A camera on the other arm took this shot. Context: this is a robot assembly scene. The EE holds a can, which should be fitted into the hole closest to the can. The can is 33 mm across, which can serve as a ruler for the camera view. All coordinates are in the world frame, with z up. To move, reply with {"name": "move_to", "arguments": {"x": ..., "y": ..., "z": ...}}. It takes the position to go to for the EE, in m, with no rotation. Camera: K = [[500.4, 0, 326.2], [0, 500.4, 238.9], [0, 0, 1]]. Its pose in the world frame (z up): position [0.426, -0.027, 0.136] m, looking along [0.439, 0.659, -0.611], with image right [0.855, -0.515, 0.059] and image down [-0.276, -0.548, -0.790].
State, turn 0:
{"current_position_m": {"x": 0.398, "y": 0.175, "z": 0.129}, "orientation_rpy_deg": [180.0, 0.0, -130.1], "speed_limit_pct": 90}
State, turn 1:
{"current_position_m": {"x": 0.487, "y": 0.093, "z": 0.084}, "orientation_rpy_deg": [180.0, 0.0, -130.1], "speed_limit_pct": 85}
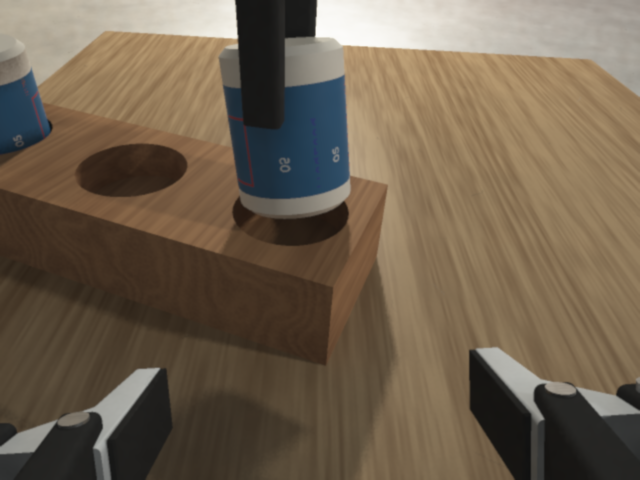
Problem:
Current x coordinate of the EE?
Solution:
0.487
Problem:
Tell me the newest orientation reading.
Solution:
[180.0, 0.0, -130.1]
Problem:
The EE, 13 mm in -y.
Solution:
{"name": "move_to", "arguments": {"x": 0.487, "y": 0.080, "z": 0.084}}
